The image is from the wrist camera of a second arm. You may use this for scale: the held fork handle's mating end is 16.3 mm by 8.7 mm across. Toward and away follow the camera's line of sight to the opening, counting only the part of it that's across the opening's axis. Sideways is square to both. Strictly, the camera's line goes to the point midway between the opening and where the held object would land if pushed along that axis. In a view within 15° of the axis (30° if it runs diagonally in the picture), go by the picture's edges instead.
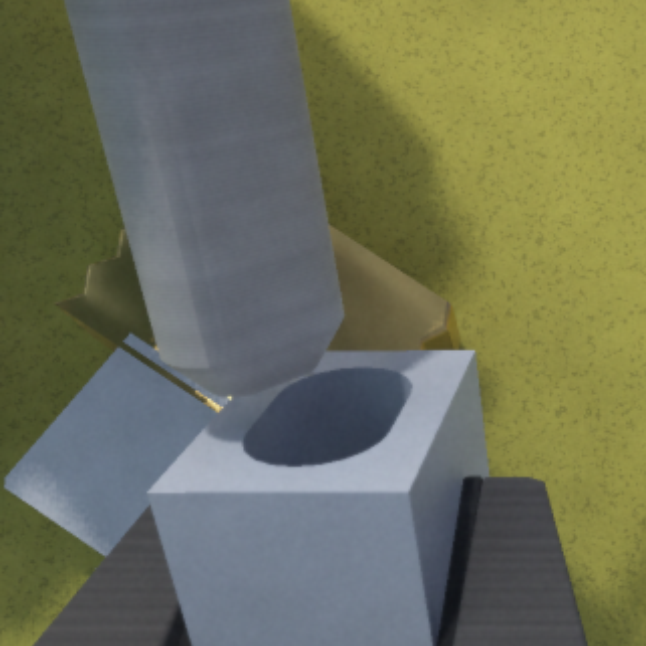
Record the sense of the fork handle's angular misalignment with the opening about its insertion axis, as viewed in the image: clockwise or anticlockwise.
clockwise
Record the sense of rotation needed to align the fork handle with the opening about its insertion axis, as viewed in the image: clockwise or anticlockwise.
anticlockwise
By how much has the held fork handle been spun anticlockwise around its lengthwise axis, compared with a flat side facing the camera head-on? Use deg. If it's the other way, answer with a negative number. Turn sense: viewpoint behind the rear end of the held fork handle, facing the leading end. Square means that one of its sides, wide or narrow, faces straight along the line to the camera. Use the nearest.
28
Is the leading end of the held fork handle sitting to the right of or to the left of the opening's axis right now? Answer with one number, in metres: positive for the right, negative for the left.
-0.005
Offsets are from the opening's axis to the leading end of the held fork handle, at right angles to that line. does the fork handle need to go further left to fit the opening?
no
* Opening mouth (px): (331, 412)
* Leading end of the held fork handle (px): (265, 376)
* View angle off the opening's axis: 65°
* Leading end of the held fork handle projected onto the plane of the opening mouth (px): (274, 417)
